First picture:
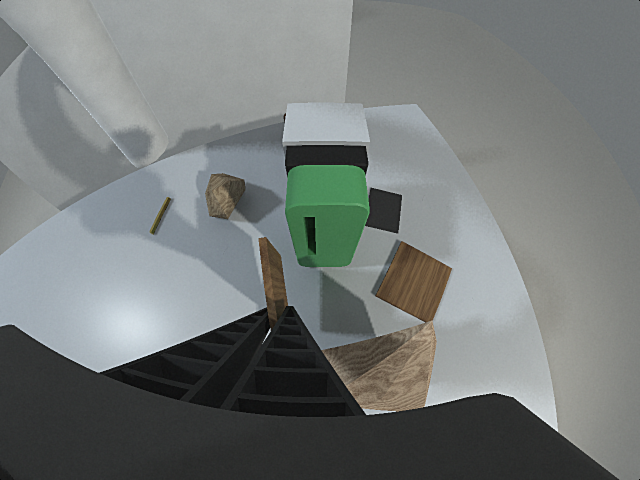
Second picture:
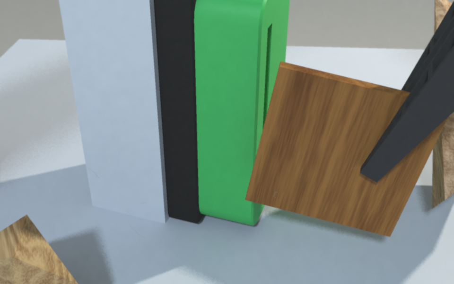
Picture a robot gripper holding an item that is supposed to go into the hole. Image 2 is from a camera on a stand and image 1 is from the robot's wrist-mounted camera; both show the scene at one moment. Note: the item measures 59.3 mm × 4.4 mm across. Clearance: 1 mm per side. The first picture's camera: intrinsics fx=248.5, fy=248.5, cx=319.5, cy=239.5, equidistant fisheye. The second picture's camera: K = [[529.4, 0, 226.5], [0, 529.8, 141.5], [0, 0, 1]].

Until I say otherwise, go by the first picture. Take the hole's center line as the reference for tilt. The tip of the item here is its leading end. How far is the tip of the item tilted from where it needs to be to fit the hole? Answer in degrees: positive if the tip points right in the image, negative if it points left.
-10°
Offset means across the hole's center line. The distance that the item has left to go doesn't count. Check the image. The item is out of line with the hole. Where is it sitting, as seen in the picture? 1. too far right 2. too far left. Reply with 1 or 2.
2
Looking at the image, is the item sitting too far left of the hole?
Yes
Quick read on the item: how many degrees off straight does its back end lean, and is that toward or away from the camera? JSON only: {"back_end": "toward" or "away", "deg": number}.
{"back_end": "away", "deg": 9}
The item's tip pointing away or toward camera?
toward
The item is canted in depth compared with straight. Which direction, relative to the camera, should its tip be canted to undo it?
Away from the camera
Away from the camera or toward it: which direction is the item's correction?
Toward the camera.
